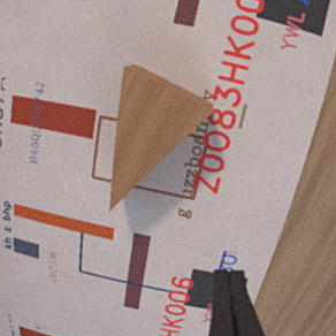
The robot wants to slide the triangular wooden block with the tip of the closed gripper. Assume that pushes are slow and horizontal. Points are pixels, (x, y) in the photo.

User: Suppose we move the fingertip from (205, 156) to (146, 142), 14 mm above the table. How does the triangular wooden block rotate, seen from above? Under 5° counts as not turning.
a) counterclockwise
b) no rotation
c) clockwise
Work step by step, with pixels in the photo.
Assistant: In the photo, it goes mostly left.
The center of mass is at (150, 126).
The push's line passes below the center of mass.
Pushing left, below the center of mass, turns it clockwise.
Answer: c
